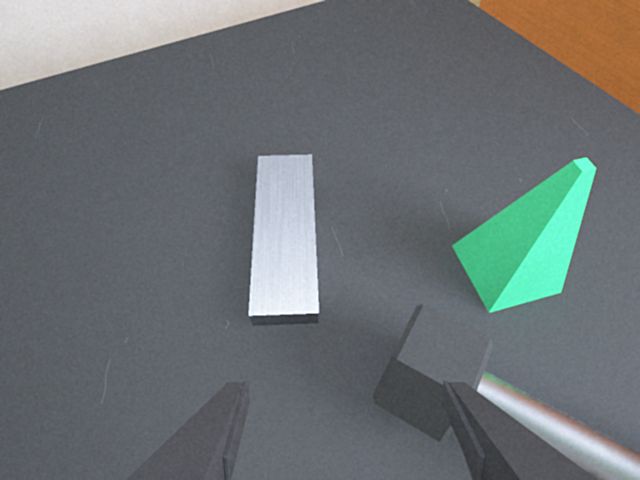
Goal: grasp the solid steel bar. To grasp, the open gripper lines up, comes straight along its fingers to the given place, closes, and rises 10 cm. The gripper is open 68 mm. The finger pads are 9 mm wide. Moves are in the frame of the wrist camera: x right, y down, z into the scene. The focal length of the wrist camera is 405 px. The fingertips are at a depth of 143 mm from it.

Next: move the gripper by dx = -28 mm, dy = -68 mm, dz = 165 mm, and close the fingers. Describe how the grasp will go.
It's held firmly, and lifts cleanly.

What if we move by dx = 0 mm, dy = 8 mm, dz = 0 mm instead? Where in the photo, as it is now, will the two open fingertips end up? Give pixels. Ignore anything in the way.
[249, 412] and [441, 412]

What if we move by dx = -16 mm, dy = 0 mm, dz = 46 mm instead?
[231, 354] and [377, 354]

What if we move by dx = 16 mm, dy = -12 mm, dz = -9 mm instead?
[293, 364] and [498, 364]

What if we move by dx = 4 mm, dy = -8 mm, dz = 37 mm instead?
[273, 343] and [426, 343]

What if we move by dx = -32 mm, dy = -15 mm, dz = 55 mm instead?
[202, 318] and [341, 318]
